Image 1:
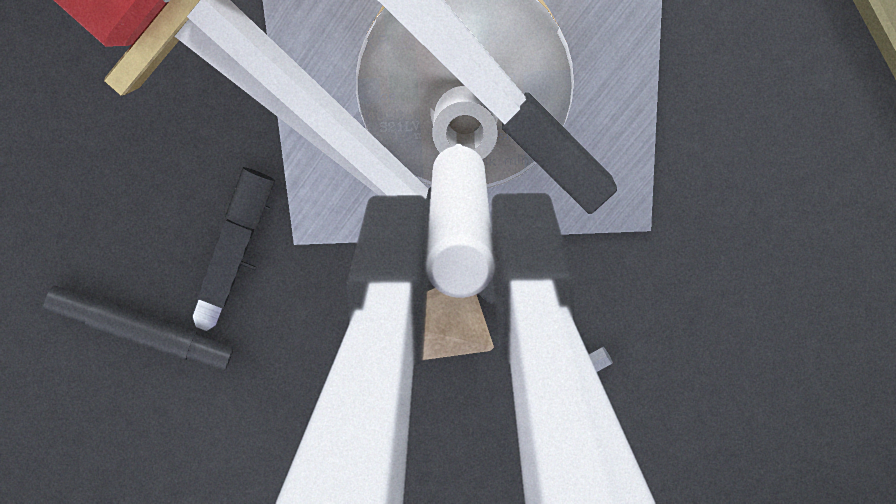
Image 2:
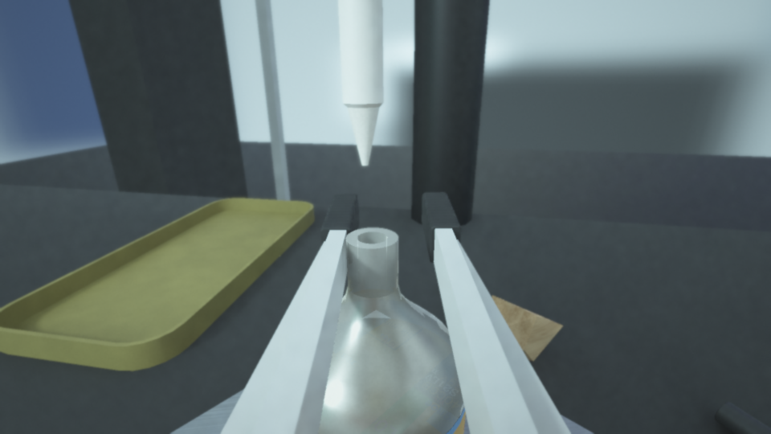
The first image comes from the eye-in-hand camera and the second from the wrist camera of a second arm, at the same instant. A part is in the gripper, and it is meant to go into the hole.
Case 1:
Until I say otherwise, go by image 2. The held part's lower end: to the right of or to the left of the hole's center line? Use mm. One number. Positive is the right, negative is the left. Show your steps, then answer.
Tip at [365, 165], hole at [372, 237]
Gap along the axis ≈ 22.8 mm
Pushed straight in, it lands at [366, 242]
Its miss has a component of 5.4 px to the left
Scale that way ≈ 3.39 px/mm
Offset = 5.4 / 3.39 = 1.6 mm
Answer: -1.6
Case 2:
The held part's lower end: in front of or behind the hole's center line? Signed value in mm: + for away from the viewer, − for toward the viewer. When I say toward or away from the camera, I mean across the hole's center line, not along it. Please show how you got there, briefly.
Image 2: tip at [365, 165], hole at [372, 237]
Image 1: tip at [458, 147], hole at [464, 133]
Let g be the gap along the axis, d the offset away from image 2's camera, and s the offset to the right in image 2
s ≈ -1.6 mm
In image 2 it looks 19.5 mm out along the axis: 0.92 g + 0.4 d = 19.5
In image 1 it looks -1.4 mm across the axis (right is positive): 0.74 d - 0.67 s = -1.4
Solving: g = 22.6 mm, d = -3.3 mm
Answer: -3.3
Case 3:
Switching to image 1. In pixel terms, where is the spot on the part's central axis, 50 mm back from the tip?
[459, 236]
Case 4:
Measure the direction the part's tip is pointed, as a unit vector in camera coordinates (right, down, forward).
[0.01, -0.40, 0.92]
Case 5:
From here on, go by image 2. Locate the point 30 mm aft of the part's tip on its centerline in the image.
[361, 42]
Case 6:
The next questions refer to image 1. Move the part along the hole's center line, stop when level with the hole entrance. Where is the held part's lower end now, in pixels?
[458, 119]
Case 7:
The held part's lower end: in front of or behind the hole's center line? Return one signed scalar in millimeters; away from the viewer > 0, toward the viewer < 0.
-3.4
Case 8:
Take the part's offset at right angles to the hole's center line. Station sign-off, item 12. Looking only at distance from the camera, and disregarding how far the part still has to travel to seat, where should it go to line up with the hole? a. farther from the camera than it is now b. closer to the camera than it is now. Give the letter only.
a
